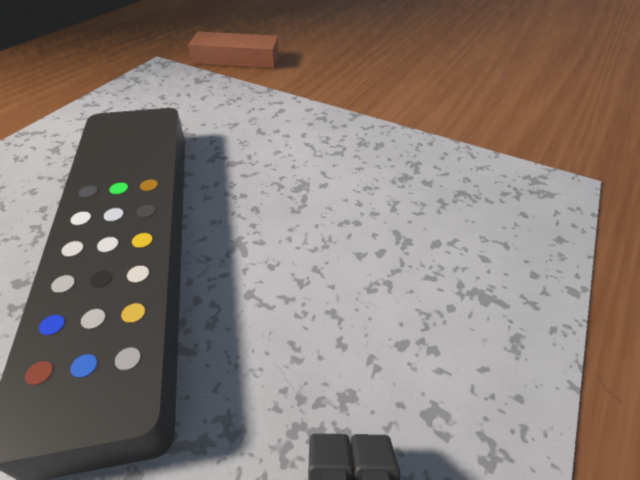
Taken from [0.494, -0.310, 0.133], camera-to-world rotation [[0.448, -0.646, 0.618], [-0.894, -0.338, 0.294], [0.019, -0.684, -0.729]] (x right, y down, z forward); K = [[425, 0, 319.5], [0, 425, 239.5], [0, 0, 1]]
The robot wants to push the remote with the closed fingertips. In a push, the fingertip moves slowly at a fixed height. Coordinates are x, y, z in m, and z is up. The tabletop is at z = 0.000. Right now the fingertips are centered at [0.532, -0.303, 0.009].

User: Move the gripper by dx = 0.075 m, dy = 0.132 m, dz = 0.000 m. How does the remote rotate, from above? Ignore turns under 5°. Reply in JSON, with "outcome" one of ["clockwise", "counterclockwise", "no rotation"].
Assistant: {"outcome": "counterclockwise"}

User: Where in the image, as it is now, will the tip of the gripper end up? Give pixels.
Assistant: [158, 165]

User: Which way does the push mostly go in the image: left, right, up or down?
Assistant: up

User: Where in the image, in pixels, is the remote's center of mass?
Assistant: [119, 237]

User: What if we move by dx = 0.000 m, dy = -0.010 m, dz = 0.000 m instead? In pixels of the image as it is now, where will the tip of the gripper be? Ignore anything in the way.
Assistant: [383, 469]

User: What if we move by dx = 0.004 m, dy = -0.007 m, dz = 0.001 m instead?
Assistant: [380, 449]
